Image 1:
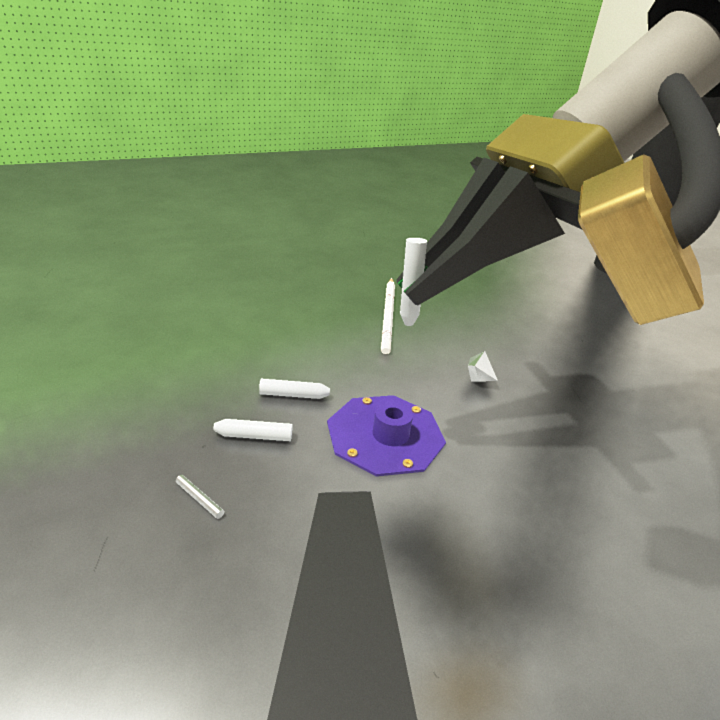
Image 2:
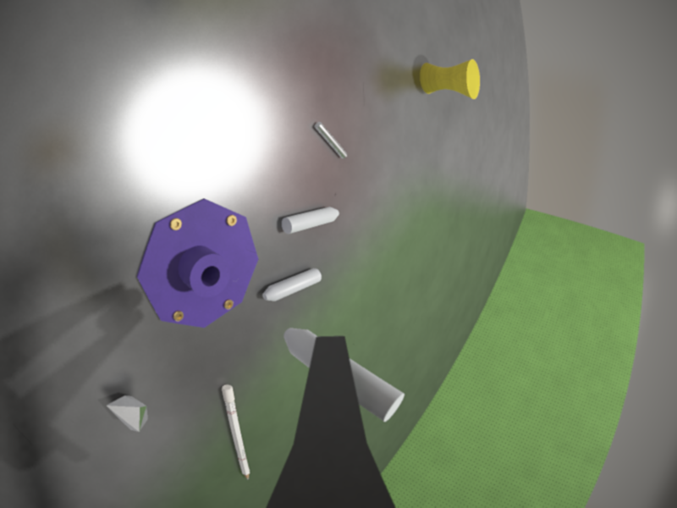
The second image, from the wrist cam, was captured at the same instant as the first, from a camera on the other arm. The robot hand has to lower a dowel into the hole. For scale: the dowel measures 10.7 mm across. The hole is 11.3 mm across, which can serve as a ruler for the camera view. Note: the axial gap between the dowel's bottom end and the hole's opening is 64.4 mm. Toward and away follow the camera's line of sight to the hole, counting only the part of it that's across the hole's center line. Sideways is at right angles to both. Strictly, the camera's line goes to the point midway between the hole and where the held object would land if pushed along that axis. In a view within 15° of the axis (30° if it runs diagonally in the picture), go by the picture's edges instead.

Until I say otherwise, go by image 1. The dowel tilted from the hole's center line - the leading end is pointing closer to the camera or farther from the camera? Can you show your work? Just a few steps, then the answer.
If it were straight, the dowel would be seen about 60° from end-on
It's seen about 67° from end-on
Its tail end leans 67 - 60 = 7° farther from the camera, so its leading end points closer to the camera
Final answer: closer
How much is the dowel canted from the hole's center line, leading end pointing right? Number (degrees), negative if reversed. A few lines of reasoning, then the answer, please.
Leading end at (408, 324)
30 mm back along its center line: (413, 272)
If it were straight, that would be at (416, 275)
The difference has a component of 2.9 px left
At about 1.89 px/mm, that's 2.9 / 1.89 = 1.5 mm
Its tail end leans asin(1.5 / 30) = 3° that way, so its leading end points right
Final answer: 3
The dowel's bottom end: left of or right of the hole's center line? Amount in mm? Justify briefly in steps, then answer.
Leading end at (408, 324), hole at (394, 413)
Gap along the axis ≈ 64.4 mm
Pushed straight in, it lands at (395, 413)
Its miss has a component of 1.1 px right
Scale that way ≈ 1.61 px/mm
Offset = 1.1 / 1.61 = 0.7 mm
Final answer: right, 0.7 mm
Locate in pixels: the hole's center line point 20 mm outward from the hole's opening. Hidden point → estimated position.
(397, 387)
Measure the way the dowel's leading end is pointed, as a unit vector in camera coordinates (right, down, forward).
[-0.05, 0.89, 0.46]
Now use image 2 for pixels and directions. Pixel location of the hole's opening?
(210, 276)
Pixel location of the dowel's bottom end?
(288, 333)
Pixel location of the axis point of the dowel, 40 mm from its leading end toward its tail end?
(375, 395)
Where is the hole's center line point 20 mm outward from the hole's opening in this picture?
(229, 290)
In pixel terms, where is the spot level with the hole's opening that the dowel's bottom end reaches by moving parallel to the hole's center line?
(209, 276)
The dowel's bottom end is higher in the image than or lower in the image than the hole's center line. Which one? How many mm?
lower, 0.5 mm
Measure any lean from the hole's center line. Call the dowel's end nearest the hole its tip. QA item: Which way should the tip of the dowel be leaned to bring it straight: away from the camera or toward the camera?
The tip should be leaned 7° away from the camera.
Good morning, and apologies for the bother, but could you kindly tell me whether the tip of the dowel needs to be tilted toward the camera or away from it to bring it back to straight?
Away
